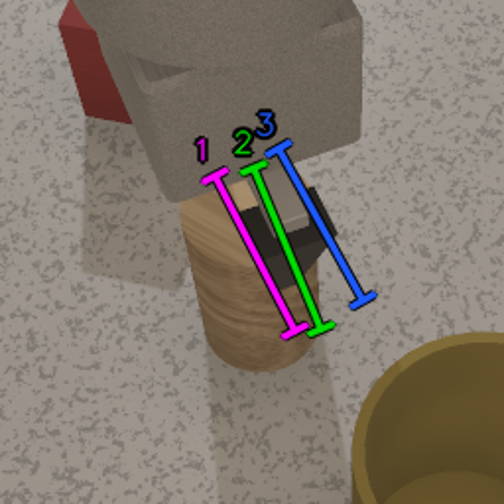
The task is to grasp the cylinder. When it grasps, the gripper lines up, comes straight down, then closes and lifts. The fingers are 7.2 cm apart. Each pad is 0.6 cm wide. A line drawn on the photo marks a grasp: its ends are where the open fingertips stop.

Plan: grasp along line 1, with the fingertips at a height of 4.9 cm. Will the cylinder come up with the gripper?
Yes.
